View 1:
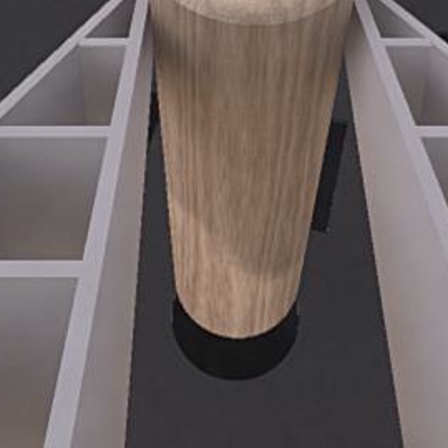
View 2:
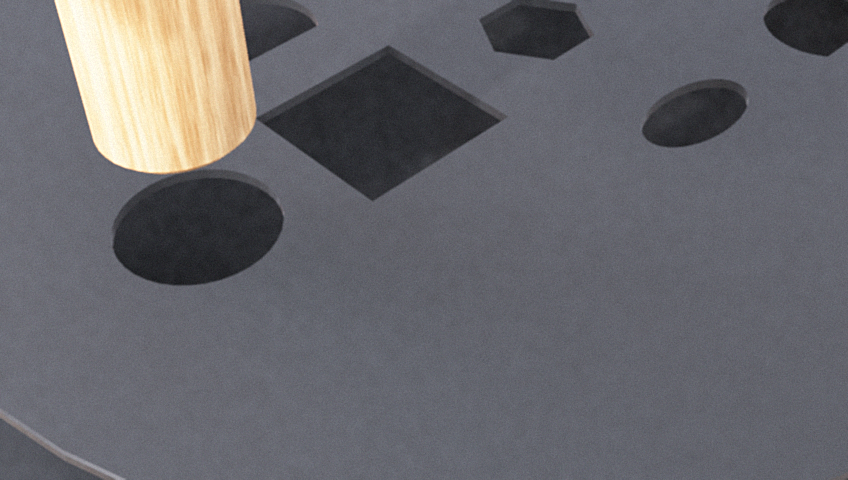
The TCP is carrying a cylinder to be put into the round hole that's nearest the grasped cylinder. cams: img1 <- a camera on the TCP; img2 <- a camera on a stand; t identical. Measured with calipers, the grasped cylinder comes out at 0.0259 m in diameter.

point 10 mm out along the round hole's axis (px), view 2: x=187, y=180

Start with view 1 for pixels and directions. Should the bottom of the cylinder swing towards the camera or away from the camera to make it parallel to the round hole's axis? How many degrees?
0.0°
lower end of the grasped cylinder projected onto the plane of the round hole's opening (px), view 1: x=235, y=314
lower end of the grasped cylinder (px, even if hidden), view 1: x=236, y=279
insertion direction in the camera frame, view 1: [0.00, 0.63, 0.77]
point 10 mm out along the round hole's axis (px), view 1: x=235, y=297
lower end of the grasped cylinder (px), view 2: x=177, y=129
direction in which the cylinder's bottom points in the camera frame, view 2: [0.04, 0.73, 0.68]
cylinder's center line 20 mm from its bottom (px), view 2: x=154, y=23
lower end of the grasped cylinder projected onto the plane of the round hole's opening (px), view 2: x=197, y=224
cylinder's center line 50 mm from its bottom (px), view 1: x=242, y=160
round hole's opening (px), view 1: x=235, y=314
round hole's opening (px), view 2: x=197, y=224
